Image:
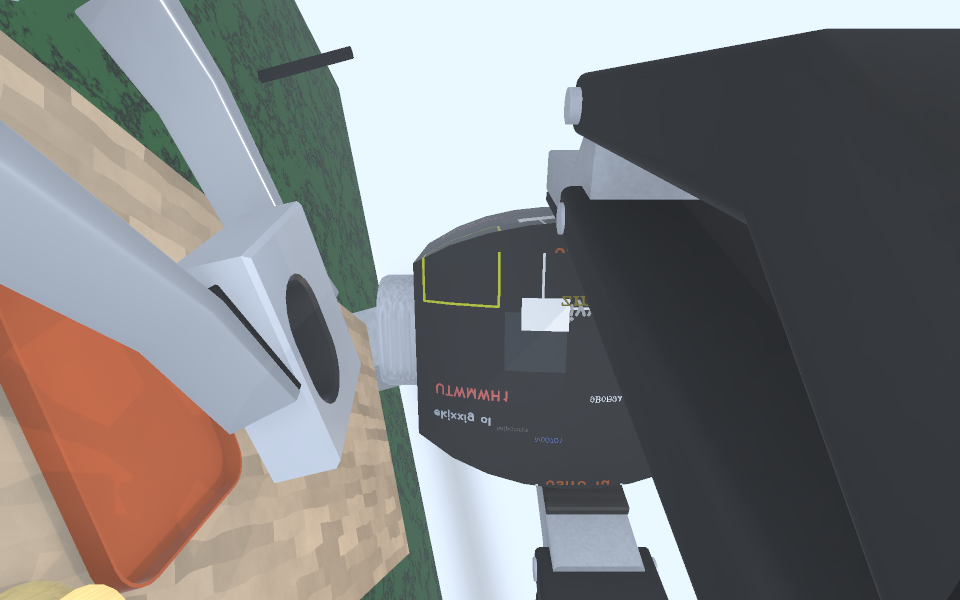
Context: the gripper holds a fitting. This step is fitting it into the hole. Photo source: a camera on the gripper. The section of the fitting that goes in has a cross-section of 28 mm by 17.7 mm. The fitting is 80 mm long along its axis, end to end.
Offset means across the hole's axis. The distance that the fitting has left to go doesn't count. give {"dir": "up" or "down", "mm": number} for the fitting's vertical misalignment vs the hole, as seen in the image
{"dir": "down", "mm": 1.6}
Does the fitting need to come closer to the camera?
Yes.
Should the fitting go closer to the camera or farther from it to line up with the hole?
Closer
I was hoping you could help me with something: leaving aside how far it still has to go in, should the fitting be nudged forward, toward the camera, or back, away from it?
forward
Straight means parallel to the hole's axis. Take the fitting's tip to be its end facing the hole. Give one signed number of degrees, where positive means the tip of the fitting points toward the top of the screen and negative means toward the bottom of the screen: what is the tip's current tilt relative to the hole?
13
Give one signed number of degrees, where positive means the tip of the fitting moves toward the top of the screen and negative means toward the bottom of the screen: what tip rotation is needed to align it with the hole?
-13
